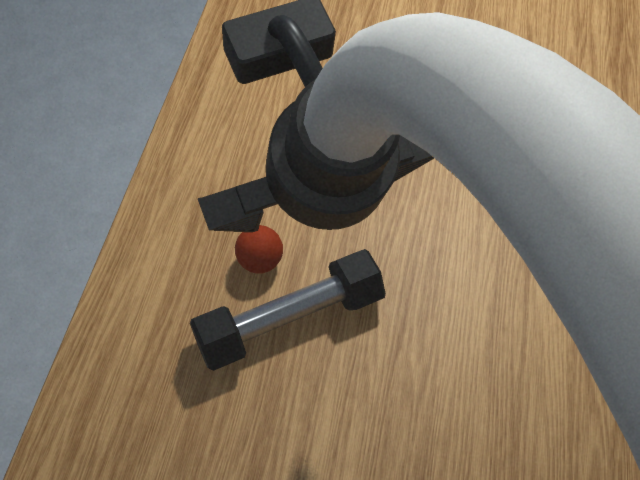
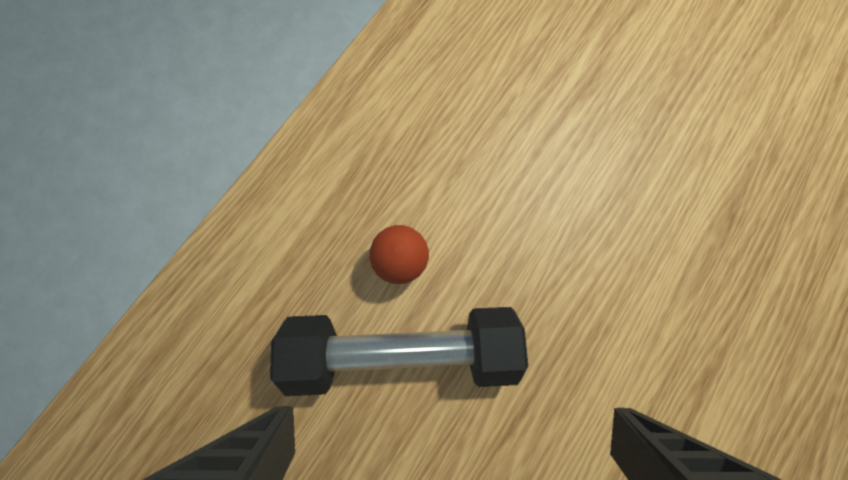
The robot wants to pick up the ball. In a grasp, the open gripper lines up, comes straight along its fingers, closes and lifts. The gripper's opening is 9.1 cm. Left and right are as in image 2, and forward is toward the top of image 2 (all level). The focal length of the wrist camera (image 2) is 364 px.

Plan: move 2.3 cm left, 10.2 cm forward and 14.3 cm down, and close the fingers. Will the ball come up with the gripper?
No

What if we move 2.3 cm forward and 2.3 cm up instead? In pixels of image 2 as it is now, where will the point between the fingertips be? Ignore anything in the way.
(460, 354)
